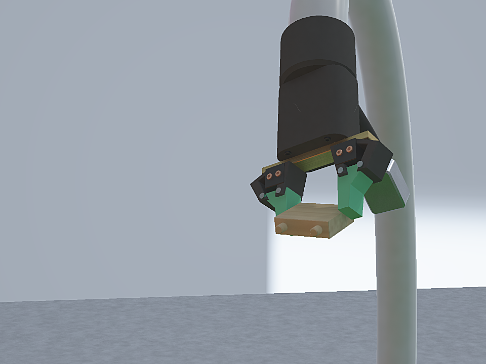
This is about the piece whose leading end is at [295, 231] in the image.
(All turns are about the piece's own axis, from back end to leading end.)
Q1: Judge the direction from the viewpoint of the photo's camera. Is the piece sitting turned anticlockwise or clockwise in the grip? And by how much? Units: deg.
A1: 18° clockwise
